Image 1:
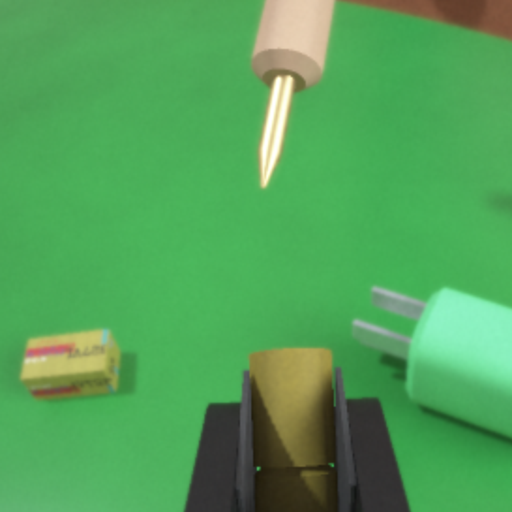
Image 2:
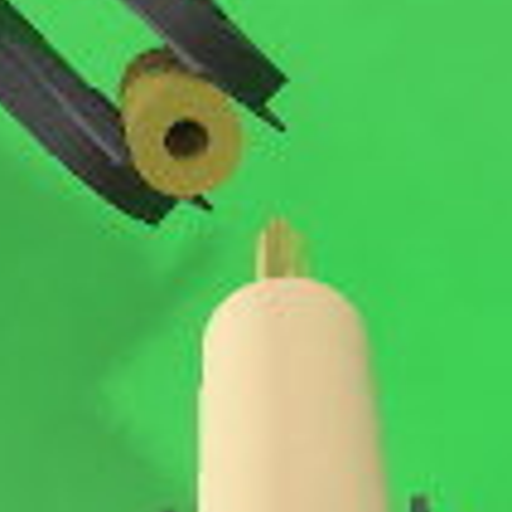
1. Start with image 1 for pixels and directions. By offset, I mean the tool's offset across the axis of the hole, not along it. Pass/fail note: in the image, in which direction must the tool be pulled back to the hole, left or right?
Right

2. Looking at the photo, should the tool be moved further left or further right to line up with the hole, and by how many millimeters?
Further right, 2 mm

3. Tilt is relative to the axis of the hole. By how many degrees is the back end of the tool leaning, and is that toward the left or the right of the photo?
13°, toward the right.

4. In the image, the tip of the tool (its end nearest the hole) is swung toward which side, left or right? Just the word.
left

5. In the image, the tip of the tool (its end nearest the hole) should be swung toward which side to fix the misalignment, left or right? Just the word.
right

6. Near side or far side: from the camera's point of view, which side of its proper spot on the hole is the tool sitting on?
Far side

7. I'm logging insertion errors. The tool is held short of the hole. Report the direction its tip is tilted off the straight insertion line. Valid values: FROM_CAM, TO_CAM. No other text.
TO_CAM
